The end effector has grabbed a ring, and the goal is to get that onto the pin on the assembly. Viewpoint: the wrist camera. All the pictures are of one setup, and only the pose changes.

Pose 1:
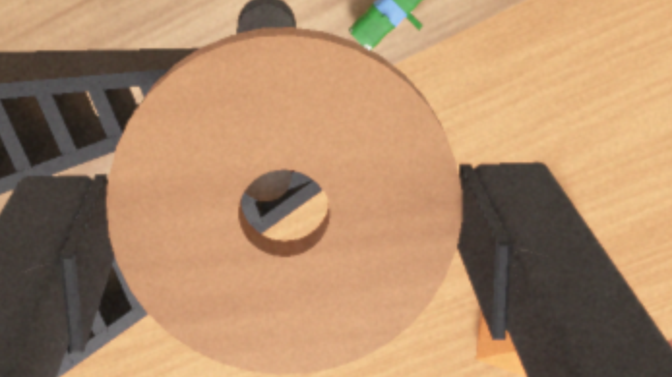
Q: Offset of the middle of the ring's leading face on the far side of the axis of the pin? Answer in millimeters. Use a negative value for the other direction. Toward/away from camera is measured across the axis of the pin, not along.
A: 0.4
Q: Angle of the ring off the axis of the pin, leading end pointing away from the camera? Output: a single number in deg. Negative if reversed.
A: 4
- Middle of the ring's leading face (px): (284, 198)

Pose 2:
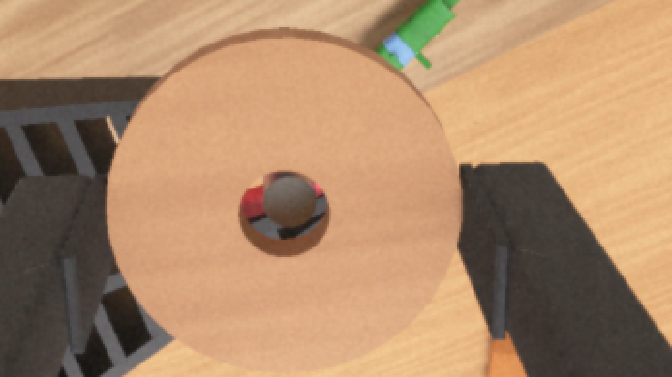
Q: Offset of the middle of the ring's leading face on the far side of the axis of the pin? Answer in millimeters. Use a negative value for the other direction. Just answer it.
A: -1.8
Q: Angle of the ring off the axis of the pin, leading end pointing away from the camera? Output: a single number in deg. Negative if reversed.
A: 0
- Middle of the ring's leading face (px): (284, 198)

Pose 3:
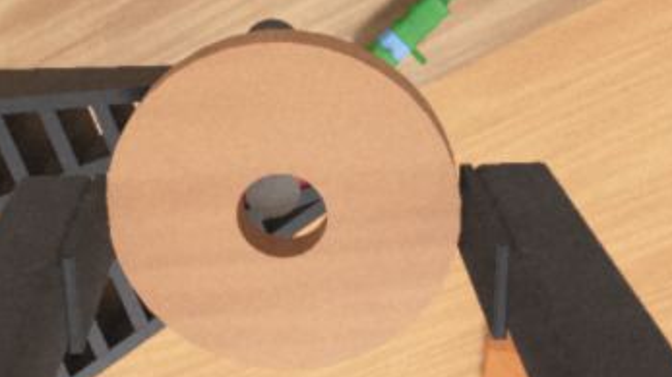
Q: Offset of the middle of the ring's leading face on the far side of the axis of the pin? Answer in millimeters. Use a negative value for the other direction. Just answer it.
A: -0.1
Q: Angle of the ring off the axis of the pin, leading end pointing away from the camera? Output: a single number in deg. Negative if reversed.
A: -3
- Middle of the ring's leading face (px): (286, 197)

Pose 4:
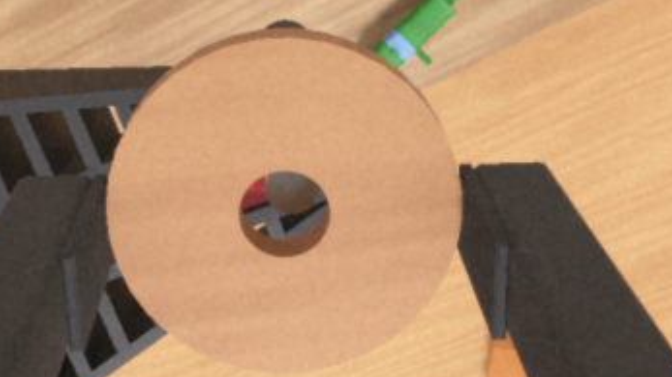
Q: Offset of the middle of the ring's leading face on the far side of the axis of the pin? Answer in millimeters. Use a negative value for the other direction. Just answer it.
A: -1.0
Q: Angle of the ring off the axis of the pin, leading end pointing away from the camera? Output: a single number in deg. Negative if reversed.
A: 0
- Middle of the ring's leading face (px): (284, 198)

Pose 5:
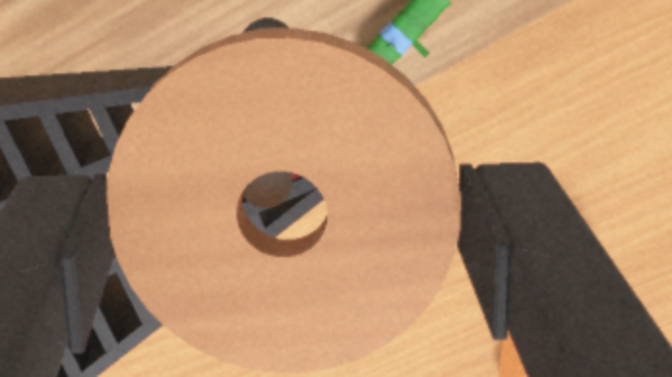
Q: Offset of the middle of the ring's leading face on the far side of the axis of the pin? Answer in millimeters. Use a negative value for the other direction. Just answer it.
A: -0.9
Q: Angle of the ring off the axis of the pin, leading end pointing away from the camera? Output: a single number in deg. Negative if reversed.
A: 0
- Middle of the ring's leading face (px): (286, 198)

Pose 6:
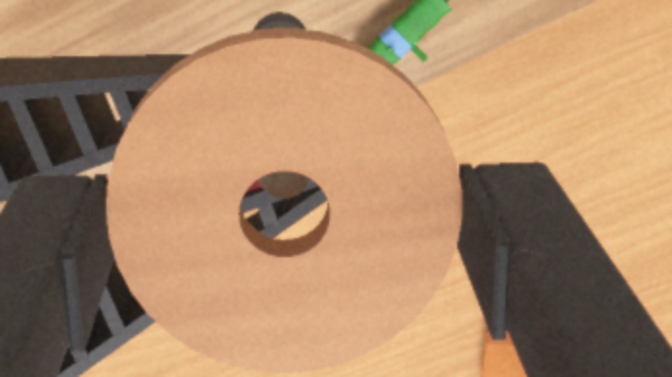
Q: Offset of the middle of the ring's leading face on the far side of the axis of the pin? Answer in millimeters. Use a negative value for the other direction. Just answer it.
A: -0.2
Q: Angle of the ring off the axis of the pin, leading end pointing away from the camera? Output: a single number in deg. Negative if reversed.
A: 0
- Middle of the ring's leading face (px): (284, 198)

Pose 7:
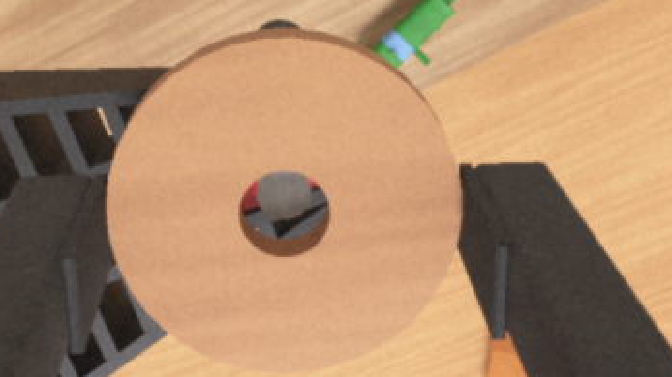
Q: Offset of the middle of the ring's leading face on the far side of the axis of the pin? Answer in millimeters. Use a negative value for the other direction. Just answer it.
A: 0.0
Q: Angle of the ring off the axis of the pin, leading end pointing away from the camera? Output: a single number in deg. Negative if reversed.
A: 0
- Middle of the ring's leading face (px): (284, 198)

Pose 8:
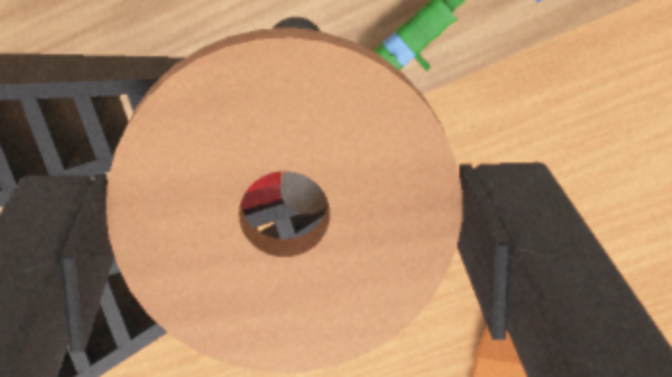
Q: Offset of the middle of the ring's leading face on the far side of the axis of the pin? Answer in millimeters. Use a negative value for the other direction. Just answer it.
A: 0.2
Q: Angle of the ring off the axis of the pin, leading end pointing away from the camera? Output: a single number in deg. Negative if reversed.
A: 0
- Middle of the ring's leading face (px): (284, 198)
